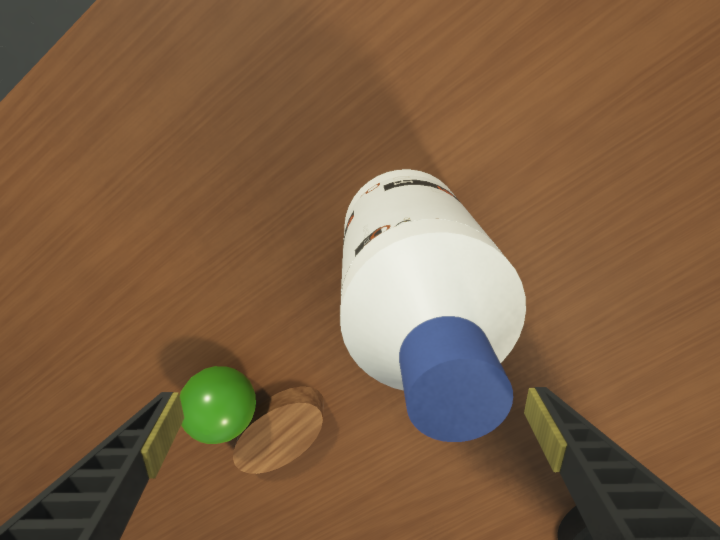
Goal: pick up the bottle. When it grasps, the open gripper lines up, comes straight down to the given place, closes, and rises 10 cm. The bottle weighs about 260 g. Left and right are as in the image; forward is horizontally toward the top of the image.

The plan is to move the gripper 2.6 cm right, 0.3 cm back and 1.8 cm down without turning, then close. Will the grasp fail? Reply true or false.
false
